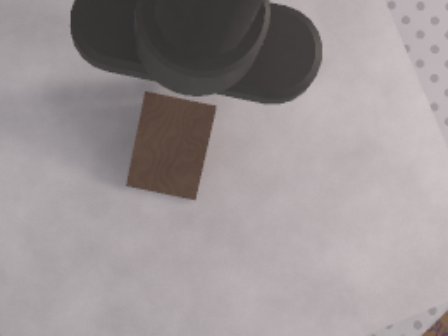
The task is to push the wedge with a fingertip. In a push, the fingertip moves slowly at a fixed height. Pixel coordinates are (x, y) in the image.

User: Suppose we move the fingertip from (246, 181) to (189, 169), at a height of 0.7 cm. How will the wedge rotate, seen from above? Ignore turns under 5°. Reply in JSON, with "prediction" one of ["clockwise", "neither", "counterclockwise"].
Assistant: {"prediction": "clockwise"}
